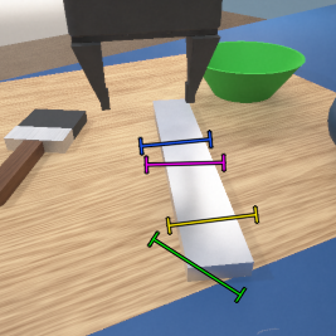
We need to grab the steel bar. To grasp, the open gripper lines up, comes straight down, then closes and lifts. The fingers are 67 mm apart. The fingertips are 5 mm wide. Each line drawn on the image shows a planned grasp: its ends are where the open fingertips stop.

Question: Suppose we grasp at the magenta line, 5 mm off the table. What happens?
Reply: It's held firmly, and lifts cleanly.
